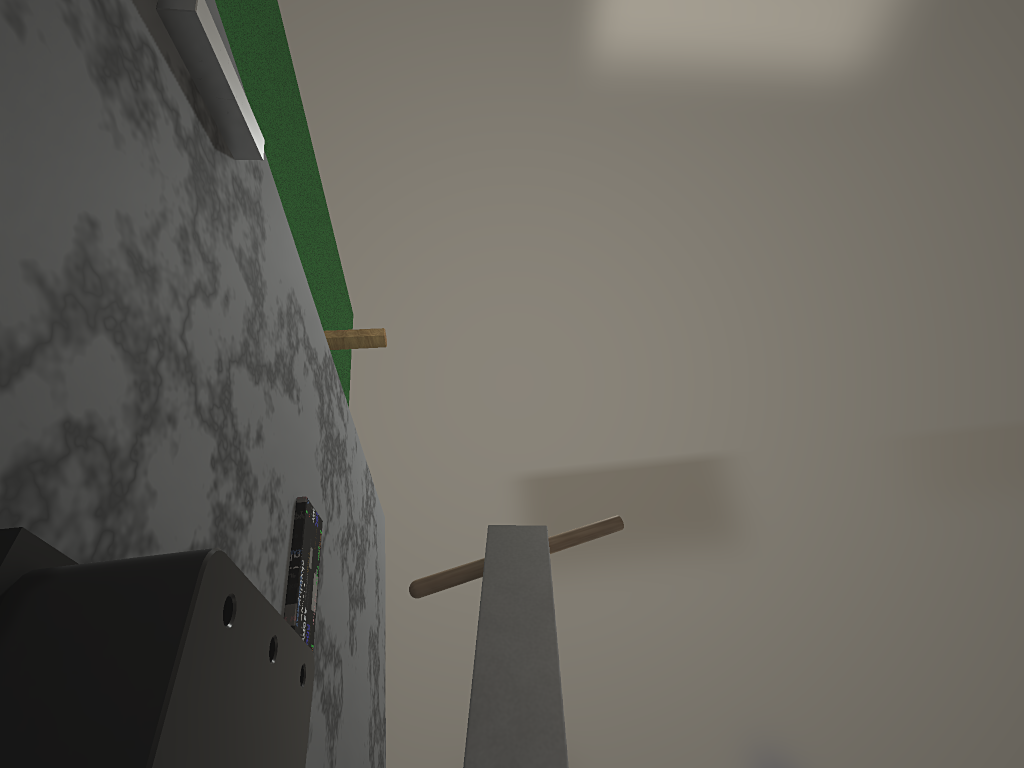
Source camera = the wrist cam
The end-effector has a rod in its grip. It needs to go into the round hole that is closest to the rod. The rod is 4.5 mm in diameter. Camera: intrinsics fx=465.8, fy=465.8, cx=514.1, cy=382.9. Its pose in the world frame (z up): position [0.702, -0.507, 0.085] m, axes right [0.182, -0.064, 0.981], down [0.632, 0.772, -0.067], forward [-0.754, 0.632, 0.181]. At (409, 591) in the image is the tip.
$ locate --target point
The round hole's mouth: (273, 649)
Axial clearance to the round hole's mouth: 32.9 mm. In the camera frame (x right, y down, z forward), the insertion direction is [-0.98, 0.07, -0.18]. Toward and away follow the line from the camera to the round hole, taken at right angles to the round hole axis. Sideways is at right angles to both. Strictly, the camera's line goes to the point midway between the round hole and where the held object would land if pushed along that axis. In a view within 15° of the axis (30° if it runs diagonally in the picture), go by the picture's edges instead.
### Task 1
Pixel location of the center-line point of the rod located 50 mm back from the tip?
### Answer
(577, 536)
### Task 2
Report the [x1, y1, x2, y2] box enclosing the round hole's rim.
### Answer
[269, 637, 277, 661]
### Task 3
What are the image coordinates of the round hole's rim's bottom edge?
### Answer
(272, 661)
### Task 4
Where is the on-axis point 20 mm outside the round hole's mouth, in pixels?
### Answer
(359, 635)
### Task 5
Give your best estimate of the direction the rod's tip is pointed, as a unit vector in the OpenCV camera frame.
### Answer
[-0.91, 0.15, -0.39]
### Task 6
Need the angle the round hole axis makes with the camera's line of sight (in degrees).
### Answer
73.2 deg
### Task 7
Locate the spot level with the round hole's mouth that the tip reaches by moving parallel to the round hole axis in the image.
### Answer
(270, 611)
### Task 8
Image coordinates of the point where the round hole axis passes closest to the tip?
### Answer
(411, 627)
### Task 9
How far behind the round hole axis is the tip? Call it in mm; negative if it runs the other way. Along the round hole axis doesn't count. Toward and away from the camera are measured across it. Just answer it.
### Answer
-4.2
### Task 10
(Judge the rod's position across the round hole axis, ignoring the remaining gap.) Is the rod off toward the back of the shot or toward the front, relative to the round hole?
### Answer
Toward the front
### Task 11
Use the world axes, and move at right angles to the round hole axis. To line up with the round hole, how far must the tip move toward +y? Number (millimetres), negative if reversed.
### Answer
7.4
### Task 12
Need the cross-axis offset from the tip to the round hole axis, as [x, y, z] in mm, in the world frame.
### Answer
[5.7, 7.4, 0.0]
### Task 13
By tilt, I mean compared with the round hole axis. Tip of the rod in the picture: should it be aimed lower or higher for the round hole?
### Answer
higher
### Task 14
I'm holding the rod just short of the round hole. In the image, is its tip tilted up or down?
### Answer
Down
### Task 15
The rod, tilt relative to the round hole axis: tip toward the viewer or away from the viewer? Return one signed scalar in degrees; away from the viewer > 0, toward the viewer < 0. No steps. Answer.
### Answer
-9.5
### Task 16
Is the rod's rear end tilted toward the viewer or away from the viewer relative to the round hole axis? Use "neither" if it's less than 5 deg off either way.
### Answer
Away
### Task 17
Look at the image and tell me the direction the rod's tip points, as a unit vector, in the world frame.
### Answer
[0.23, -0.07, -0.97]
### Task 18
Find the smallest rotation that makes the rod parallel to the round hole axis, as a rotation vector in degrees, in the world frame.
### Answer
[4, 13, 0]
